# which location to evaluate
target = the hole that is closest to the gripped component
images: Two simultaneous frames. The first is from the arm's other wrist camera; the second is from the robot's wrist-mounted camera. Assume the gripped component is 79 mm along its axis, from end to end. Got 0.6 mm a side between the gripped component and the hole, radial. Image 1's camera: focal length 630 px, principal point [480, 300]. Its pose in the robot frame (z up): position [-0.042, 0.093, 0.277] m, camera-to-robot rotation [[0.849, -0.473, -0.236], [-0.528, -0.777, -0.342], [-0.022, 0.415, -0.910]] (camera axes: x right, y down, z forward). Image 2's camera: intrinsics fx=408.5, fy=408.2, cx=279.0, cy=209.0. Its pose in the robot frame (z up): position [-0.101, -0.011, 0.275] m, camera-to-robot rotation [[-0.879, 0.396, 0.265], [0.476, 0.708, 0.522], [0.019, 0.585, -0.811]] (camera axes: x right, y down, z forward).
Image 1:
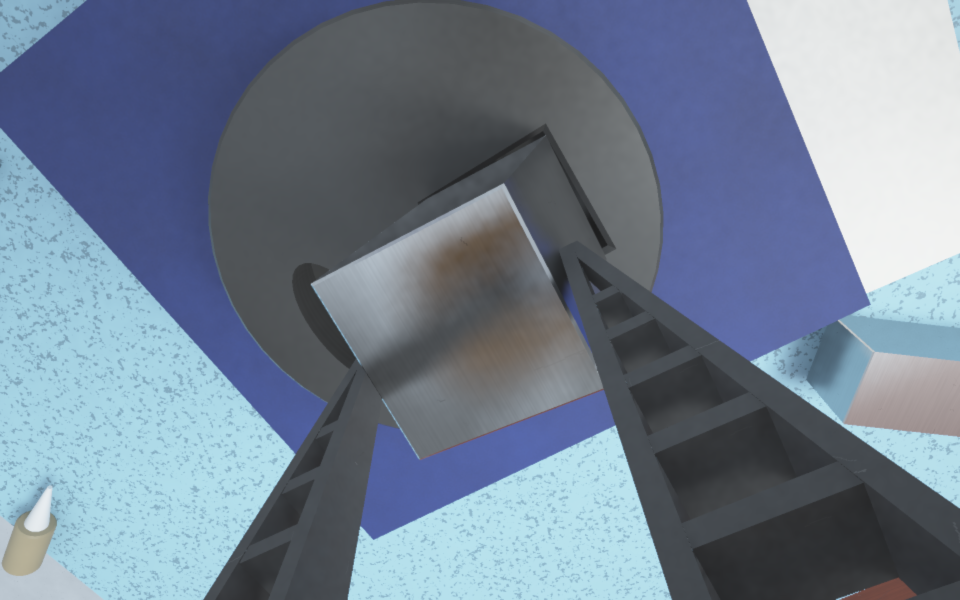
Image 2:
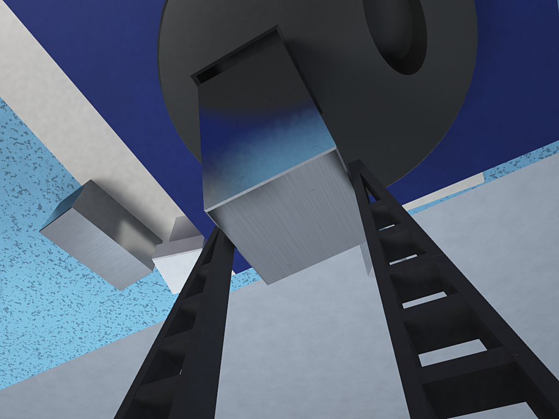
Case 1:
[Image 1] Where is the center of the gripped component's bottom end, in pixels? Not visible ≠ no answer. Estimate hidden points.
[516, 227]
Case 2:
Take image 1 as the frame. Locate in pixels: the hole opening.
[518, 226]
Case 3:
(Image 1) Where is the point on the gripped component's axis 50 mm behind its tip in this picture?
[486, 282]
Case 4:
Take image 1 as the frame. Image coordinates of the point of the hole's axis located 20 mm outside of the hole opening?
[520, 249]
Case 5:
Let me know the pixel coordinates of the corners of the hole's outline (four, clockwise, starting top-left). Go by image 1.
[425, 204], [543, 132], [608, 247], [495, 309]
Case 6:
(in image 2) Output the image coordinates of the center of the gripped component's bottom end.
[260, 101]
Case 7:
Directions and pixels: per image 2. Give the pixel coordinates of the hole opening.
[258, 95]
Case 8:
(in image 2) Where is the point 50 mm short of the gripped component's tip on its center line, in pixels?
[280, 167]
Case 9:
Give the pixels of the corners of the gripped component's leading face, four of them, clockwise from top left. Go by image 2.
[199, 85], [280, 41], [314, 115], [242, 151]
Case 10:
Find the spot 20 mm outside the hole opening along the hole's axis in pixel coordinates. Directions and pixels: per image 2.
[257, 113]
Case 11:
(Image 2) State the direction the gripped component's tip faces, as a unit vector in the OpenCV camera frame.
[-0.17, -0.64, 0.74]
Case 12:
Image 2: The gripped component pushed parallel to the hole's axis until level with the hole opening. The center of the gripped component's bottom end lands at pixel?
[260, 97]
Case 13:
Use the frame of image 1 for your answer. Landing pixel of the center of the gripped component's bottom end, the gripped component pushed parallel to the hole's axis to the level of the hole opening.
[515, 222]
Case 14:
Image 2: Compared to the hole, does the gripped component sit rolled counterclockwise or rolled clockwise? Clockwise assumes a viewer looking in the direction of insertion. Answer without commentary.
Clockwise
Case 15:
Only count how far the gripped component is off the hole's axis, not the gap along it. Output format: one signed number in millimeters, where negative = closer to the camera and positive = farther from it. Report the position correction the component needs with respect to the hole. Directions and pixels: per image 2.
-0.9
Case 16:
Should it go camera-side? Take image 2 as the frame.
Yes.
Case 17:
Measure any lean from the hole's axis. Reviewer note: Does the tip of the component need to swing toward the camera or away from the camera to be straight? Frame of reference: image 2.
The tip needs to swing 4° away from the camera.
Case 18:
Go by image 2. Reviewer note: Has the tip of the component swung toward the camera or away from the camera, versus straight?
The tip has swung 4° toward the camera.
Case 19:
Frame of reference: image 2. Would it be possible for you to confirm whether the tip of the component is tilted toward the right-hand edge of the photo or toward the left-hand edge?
It is tilted toward the left-hand edge.
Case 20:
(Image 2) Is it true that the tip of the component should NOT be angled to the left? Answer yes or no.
yes
